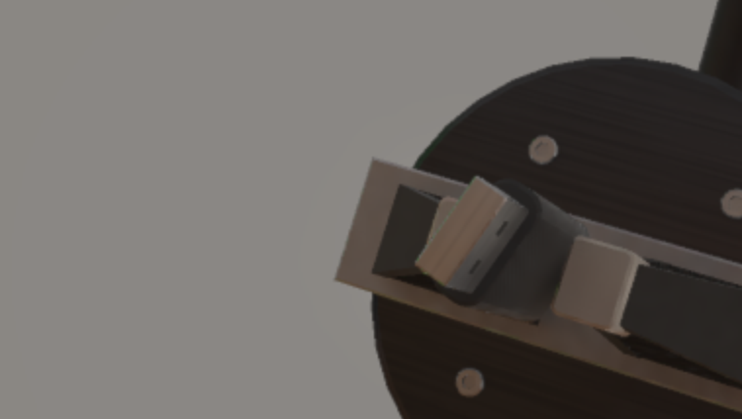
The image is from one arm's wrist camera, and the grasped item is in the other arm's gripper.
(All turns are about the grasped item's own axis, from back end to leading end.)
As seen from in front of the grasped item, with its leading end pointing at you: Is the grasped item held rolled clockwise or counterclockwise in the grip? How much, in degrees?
18 deg clockwise
